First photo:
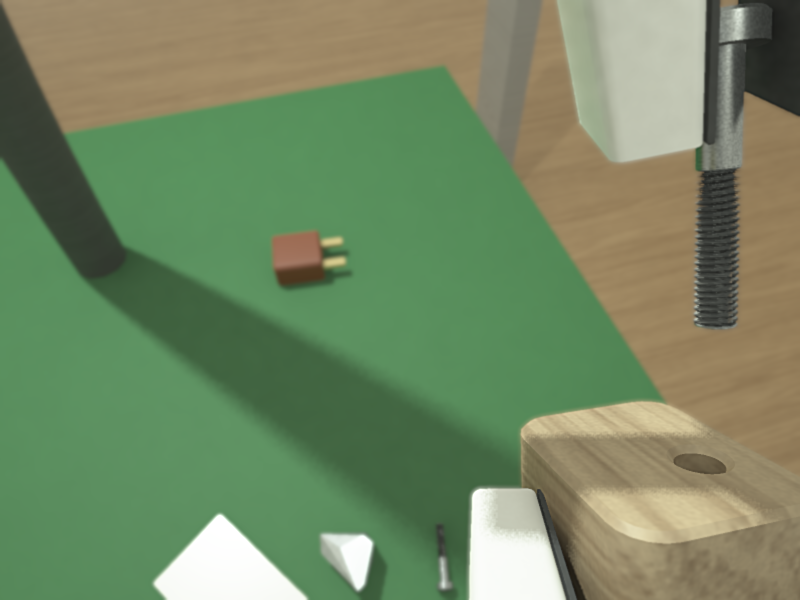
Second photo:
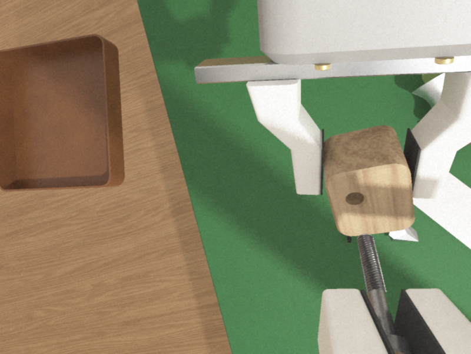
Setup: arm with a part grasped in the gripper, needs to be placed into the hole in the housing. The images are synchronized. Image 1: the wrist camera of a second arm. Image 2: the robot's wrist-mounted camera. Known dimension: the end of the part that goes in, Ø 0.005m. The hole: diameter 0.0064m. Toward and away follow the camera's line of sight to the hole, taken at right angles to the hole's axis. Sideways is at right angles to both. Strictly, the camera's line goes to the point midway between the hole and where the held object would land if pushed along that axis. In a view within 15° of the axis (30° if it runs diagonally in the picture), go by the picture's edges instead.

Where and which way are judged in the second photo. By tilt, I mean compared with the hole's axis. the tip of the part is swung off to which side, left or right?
left
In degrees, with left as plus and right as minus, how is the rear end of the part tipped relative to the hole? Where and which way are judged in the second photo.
-2°
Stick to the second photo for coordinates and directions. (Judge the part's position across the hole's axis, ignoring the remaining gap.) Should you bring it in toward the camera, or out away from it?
Out away from it
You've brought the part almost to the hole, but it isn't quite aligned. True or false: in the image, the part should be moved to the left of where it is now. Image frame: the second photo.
True
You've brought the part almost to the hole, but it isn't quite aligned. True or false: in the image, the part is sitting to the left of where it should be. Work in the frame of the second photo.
False
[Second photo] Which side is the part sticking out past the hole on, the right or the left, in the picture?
right
